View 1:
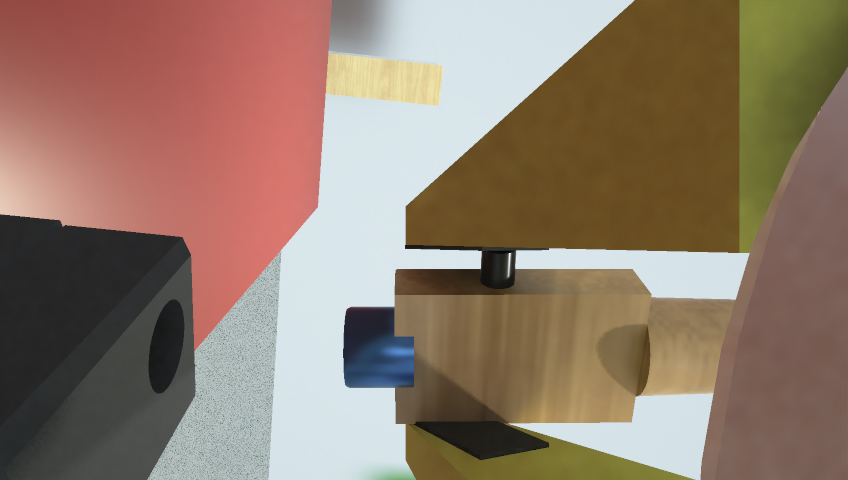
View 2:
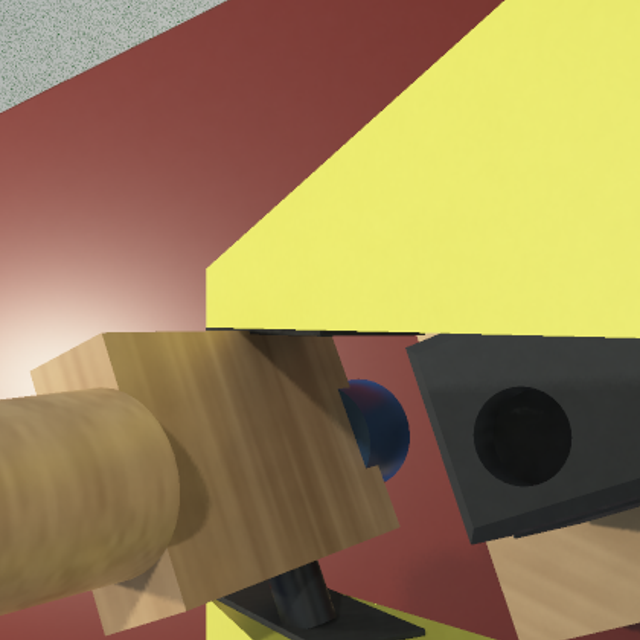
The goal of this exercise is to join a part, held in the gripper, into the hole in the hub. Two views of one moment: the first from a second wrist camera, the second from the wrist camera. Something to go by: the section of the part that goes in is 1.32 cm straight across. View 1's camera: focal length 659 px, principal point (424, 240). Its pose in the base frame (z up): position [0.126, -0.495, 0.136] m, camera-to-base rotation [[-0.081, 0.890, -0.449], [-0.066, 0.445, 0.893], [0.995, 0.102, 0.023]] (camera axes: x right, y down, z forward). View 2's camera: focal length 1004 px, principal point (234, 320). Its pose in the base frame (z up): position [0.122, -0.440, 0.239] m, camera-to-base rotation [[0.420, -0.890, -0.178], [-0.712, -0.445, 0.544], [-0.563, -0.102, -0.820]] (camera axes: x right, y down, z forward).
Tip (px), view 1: (346, 347)
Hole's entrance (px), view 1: (167, 345)
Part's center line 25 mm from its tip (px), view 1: (498, 346)
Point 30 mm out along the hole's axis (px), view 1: (372, 366)
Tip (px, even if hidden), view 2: (362, 432)
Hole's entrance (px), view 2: (521, 436)
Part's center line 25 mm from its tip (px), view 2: (249, 455)
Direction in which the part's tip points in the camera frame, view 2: [0.57, 0.00, 0.82]
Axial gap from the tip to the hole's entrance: 25.1 mm
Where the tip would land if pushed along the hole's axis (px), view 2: (442, 434)
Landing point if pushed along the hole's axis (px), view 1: (193, 332)
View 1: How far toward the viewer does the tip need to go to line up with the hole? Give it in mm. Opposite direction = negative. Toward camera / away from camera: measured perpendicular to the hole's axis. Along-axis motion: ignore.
11.1
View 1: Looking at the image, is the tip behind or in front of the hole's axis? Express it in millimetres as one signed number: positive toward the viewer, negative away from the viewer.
-11.1
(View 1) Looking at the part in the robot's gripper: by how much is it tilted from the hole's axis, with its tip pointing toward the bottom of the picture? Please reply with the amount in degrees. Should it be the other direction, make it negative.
6
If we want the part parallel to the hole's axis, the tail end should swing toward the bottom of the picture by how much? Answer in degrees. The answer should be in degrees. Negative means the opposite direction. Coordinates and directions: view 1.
6
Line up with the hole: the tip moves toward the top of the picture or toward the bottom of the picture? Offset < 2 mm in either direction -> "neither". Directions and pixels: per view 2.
neither
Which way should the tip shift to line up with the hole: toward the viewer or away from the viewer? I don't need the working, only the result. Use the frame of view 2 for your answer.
Toward
